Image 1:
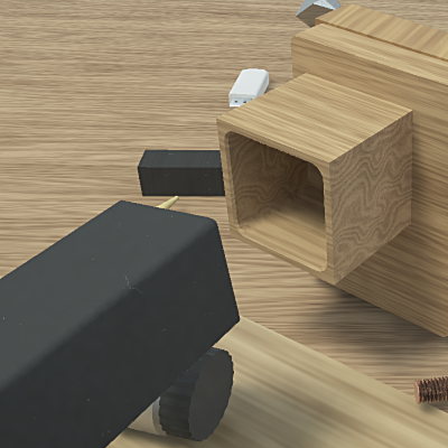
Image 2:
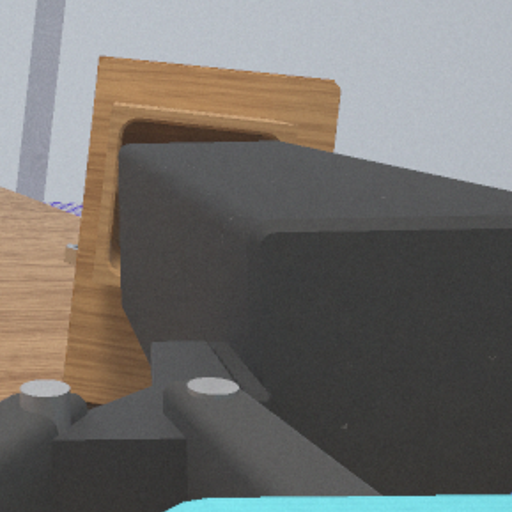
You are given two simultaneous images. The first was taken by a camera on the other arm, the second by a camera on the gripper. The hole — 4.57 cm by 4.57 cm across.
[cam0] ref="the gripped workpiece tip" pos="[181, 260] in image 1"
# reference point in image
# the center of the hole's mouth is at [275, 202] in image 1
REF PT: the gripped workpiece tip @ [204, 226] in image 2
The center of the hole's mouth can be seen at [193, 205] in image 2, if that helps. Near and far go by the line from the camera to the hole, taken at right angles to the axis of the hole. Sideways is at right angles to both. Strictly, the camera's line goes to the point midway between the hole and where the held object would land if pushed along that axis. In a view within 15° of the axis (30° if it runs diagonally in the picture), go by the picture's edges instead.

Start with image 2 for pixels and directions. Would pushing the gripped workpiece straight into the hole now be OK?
Not yet. Swing the gripped workpiece's back end 8 deg left, pivoting on its tip. Roll it 7 deg clockwise, as seen from its back end. Then guide it straight in.
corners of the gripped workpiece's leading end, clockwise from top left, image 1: [122, 200], [216, 219], [240, 318], [151, 296]
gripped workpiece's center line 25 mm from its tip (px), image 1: [128, 302]
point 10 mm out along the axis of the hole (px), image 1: [256, 214]
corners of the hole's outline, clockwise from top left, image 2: [123, 119], [282, 137], [264, 294], [106, 271]
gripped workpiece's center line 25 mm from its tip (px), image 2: [228, 245]
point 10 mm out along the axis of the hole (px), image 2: [195, 210]
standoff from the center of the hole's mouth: 45.2 mm
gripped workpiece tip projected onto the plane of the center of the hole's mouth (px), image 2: [193, 203]
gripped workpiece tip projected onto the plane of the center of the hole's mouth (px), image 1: [275, 200]
